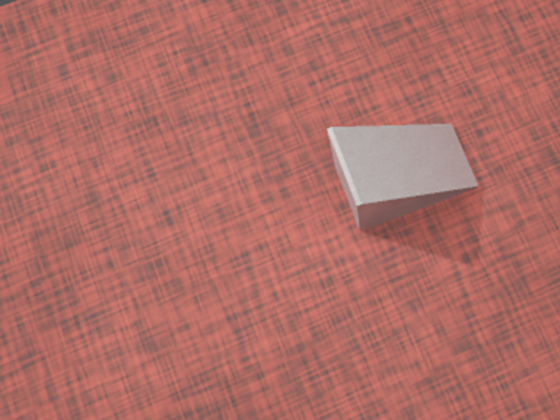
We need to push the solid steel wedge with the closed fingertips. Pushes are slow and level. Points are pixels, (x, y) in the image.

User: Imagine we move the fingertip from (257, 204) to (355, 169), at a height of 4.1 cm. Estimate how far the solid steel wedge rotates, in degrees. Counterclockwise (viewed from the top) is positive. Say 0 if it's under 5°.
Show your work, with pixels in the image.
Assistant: In the image, it goes mostly right.
The center of mass is at (390, 173). Projected to the push's height, it's at (391, 154).
The push's line passes through the center of mass.
Pushing right, through the center of mass, slides it with almost no turn.
Answer: 0
